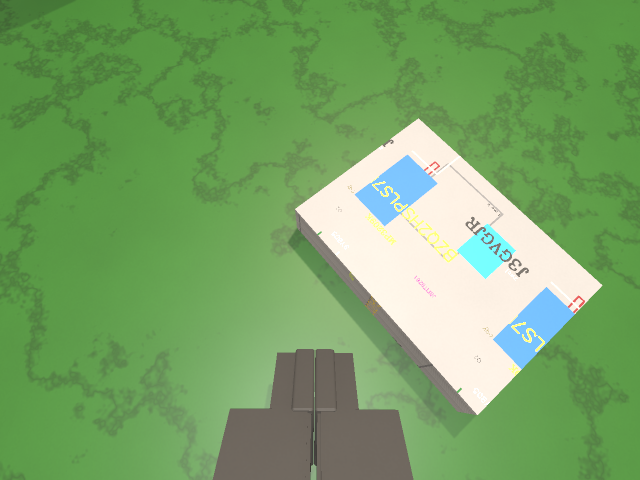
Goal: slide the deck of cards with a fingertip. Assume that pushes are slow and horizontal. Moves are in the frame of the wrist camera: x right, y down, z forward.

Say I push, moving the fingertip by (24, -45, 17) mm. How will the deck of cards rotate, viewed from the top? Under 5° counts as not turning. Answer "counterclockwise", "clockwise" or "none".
clockwise

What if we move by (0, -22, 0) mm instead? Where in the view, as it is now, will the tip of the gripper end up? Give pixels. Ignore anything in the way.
(314, 312)
